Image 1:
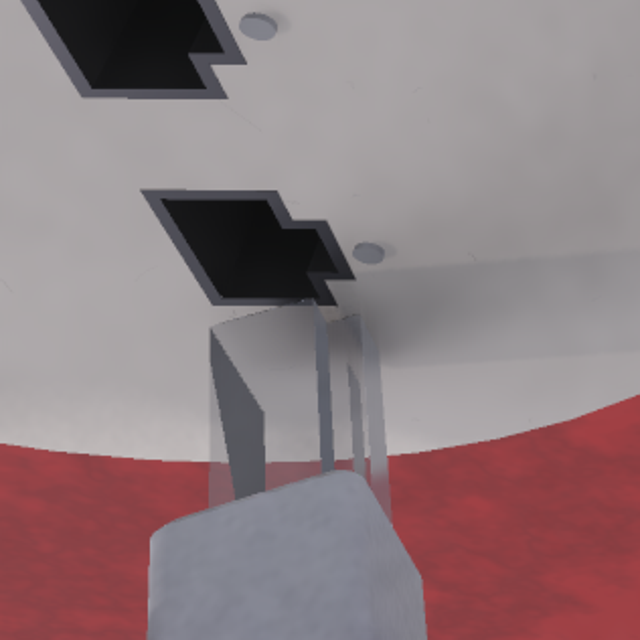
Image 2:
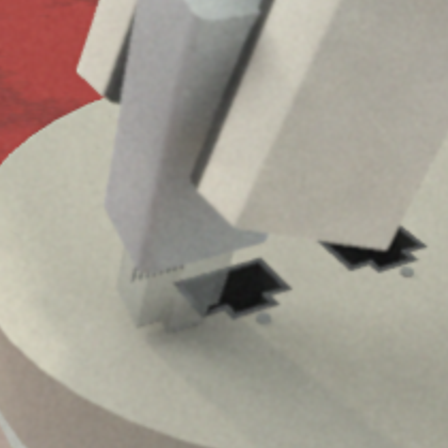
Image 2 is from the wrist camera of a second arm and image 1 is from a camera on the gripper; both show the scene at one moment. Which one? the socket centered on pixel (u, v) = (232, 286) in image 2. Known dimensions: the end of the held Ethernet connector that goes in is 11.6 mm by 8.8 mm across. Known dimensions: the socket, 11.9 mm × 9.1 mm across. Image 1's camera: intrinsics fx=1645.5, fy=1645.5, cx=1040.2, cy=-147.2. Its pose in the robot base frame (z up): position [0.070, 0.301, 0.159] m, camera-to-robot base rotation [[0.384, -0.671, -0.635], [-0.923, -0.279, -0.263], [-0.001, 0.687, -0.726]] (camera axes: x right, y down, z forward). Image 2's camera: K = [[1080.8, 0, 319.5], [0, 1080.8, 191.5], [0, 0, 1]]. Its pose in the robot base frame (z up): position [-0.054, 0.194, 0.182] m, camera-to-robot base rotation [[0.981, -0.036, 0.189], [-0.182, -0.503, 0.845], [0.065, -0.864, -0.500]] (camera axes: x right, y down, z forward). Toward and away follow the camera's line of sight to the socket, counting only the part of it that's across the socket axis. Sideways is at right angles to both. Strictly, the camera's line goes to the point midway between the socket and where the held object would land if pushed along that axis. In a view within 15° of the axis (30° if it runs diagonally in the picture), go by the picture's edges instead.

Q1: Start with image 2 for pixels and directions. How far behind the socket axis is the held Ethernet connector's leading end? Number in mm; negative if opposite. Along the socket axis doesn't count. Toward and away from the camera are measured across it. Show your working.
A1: Image 2: tip at [167, 296], socket at [232, 286]
Image 1: tip at [287, 353], socket at [243, 250]
Let g be the gap along the axis, d the offset away from image 2's camera, and s the offset to the right in image 2
s ≈ -8.6 mm
In image 2 it looks -1.5 mm out along the axis: 0.82 g + 0.58 d + 0.02 s = -1.5
In image 1 it looks 5.3 mm across the axis (right is positive): -1.0 d - 0.02 s = 5.3
Solving: g = 2.0 mm, d = -5.1 mm
So: -5.1

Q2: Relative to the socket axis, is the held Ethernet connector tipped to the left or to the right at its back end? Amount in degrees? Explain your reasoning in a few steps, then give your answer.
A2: Tip at [167, 296]
30 mm back along its center line: [208, 135]
If it were straight, that would be at [165, 85]
The difference has a component of 44.2 px to the right
At about 8.92 px/mm, that's 44.2 / 8.92 = 5.0 mm
Its back end leans asin(5.0 / 30) = 10° that way, so its tip points to the left
So: Right, 10°

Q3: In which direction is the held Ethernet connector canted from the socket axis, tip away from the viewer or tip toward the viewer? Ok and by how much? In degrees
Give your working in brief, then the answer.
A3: If it were straight, the held Ethernet connector would be seen about 54° from end-on
It's seen about 37° from end-on
Its back end leans 54 - 37 = 17° toward the viewer, so its tip points away from the viewer
So: Away, 17°
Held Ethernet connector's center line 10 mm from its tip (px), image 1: [292, 482]
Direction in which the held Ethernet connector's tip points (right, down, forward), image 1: [-0.34, -0.64, 0.69]
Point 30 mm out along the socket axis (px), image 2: [238, 84]
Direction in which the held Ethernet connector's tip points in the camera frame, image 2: [-0.25, 0.66, 0.71]
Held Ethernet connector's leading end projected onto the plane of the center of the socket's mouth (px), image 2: [167, 308]
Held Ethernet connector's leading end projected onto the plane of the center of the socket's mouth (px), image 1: [297, 328]

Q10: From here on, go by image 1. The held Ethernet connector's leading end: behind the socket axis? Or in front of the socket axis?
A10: Behind

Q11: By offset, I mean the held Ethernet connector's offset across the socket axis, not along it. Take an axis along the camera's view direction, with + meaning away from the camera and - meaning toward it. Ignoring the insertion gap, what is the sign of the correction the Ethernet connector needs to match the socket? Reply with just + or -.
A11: -
